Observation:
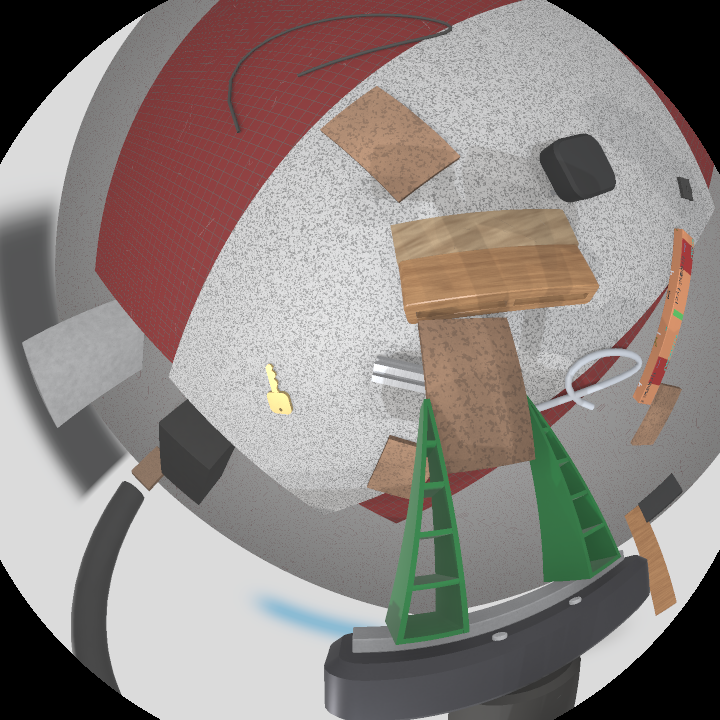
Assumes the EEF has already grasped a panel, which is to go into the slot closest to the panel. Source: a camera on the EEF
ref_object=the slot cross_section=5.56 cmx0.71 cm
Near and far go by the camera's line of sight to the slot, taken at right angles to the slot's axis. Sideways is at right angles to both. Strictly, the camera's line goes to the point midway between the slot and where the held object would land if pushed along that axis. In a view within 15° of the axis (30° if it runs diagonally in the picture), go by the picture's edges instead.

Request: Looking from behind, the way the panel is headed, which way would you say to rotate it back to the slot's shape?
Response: Counterclockwise.
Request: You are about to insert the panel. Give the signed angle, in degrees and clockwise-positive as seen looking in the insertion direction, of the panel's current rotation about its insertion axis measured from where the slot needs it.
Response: +11°
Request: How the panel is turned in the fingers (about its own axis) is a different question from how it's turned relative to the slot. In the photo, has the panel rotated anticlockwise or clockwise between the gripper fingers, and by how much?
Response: It has rotated 8° anticlockwise between the fingers.
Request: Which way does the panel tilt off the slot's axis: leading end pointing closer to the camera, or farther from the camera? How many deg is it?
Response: 1° farther
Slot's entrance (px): (462, 309)
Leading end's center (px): (463, 321)
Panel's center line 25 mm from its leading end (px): (472, 360)
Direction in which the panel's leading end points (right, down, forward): [-0.01, -0.92, 0.39]
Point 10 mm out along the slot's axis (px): (466, 324)
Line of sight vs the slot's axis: 59°
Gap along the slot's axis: 6.1 mm
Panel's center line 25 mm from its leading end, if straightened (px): (471, 361)
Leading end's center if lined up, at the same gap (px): (465, 318)
